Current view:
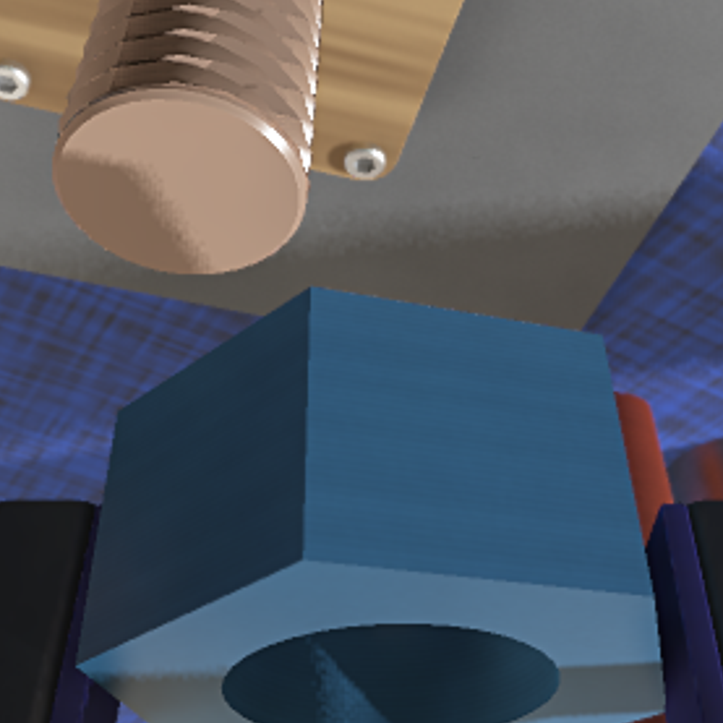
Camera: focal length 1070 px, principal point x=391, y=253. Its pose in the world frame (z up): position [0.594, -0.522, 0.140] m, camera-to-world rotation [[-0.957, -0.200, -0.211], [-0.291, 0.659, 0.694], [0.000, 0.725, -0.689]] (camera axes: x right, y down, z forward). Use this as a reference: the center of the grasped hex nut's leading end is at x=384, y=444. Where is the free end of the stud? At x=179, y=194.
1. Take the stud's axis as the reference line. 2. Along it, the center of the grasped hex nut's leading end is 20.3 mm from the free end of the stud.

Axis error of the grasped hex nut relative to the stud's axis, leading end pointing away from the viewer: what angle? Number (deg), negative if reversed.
-2.2
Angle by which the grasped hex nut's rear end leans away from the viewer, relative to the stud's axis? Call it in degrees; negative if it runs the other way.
2.2
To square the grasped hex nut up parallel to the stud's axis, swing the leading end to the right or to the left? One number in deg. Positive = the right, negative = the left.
2.0
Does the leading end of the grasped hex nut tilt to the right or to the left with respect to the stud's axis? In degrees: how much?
left, 2.0°
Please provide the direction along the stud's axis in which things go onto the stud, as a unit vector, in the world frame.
[0.00, 0.00, -1.00]
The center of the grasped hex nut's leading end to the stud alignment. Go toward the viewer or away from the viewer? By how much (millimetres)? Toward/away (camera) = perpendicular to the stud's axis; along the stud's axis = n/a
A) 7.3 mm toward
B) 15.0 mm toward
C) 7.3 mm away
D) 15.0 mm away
A
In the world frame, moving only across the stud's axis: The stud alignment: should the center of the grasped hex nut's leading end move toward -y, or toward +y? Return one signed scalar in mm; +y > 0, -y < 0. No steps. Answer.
-4.1
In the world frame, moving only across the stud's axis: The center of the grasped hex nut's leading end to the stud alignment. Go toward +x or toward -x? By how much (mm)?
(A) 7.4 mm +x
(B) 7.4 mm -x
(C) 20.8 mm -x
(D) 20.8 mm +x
D
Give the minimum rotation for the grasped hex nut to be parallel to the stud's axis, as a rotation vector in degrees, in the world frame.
[2, 2, 0]
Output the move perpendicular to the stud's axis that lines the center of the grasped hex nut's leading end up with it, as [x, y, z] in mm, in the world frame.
[20.8, -4.1, 0.0]
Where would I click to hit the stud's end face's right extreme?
x=298, y=205
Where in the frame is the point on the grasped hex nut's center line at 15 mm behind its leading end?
x=389, y=617
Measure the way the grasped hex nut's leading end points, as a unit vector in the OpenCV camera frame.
[-0.03, -0.75, 0.66]
